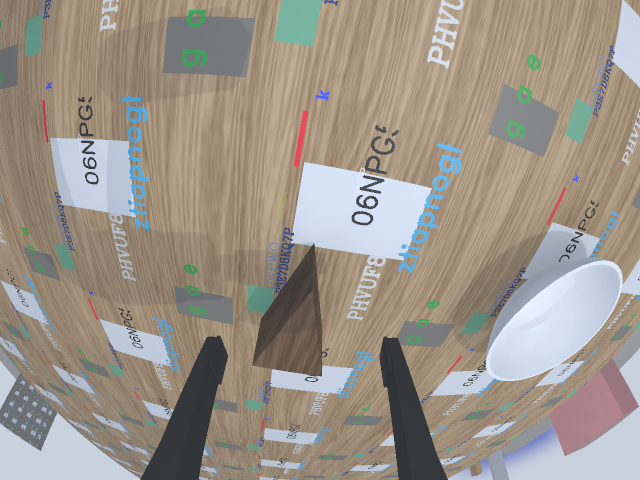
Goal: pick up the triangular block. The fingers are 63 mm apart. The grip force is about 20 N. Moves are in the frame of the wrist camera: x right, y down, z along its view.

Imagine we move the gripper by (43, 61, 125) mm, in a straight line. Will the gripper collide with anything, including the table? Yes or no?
Yes

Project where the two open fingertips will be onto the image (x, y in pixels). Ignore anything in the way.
(324, 364) and (398, 361)

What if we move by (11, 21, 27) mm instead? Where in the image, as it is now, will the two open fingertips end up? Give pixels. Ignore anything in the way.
(264, 367) and (390, 365)

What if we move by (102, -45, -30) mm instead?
(515, 234) and (619, 233)
